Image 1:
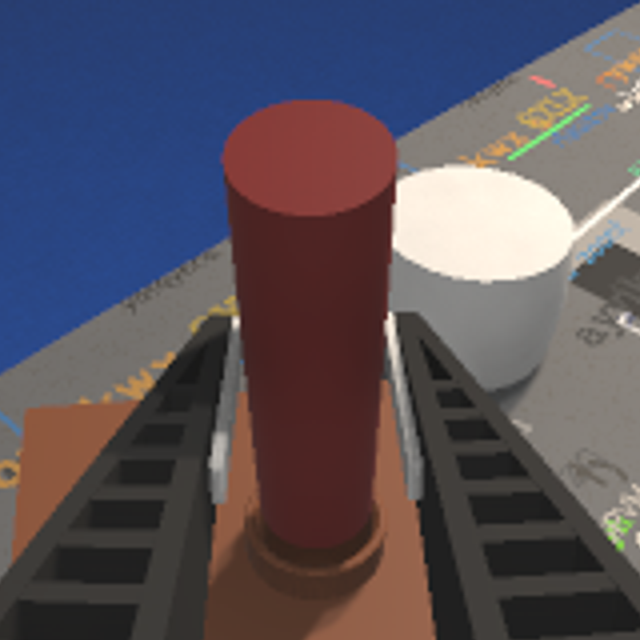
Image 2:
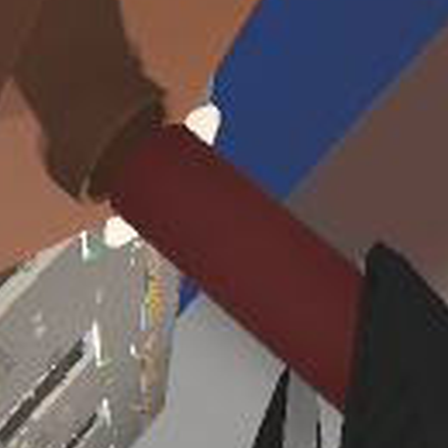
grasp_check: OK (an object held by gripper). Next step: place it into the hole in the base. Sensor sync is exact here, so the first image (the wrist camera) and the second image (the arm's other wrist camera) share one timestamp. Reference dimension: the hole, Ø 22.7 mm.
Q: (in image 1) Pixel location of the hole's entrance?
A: (315, 516)

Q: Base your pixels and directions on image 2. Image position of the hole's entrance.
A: (130, 152)

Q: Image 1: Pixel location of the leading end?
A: (316, 497)

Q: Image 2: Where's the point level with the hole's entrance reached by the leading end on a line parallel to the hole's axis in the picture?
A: (129, 152)

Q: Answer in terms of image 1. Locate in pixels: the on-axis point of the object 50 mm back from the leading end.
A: (313, 333)

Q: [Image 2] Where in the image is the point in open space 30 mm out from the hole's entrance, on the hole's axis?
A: (251, 247)

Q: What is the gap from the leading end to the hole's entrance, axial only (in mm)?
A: 5.6 mm

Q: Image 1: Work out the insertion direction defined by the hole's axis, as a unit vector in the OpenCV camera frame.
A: [-0.01, 0.78, 0.62]

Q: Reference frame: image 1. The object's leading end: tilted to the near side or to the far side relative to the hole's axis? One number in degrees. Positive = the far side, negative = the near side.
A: 10

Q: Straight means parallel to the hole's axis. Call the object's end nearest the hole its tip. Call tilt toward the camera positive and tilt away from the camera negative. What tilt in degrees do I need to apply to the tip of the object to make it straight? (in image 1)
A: +10°

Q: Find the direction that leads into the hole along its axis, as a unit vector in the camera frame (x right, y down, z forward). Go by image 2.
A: [-0.79, -0.61, 0.05]

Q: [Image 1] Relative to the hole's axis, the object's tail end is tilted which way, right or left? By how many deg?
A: left, 1 degree

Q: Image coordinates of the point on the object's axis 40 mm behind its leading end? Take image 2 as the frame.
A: (306, 303)

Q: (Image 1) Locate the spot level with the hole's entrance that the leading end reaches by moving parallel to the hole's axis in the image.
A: (316, 516)

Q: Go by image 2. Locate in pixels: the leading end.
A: (151, 170)
